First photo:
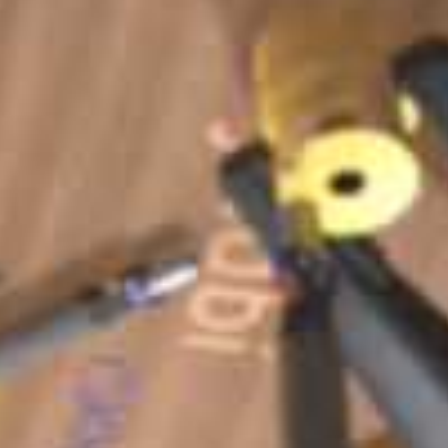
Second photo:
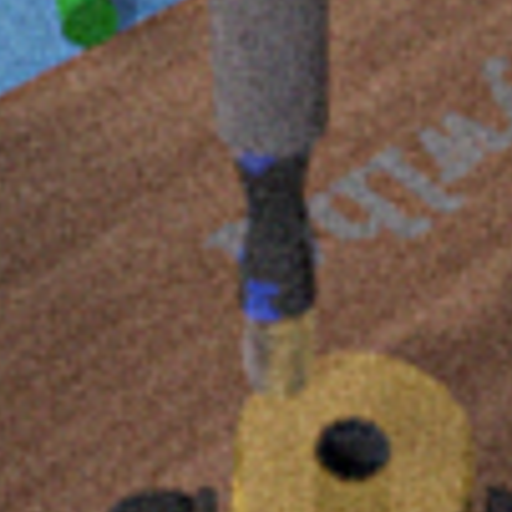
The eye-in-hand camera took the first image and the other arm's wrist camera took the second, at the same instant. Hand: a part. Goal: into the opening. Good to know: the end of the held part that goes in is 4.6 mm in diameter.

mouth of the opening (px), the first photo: (347, 183)
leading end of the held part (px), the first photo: (300, 209)
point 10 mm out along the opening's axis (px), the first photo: (356, 245)
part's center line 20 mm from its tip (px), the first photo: (309, 340)
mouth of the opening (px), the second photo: (353, 448)
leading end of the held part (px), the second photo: (280, 374)
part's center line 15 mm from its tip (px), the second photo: (275, 207)
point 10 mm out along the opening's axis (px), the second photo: (354, 346)
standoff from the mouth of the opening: 3.6 mm
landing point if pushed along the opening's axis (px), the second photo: (281, 409)
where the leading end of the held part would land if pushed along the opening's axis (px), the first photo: (298, 187)
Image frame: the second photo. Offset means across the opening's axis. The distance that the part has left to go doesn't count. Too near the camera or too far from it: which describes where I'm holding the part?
Too far from it.
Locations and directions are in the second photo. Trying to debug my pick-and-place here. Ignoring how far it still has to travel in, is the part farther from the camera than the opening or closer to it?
Farther
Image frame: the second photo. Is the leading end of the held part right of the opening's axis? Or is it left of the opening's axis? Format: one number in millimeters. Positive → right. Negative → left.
-5.0
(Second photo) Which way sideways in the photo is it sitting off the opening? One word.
left
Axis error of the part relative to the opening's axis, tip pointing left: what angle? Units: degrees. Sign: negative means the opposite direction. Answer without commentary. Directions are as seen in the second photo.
-0.6
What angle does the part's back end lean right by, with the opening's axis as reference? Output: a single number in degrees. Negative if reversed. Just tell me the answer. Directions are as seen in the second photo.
-0.6
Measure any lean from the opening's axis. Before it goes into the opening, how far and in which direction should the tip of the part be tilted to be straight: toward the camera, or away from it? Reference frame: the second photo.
2.0° away from the camera
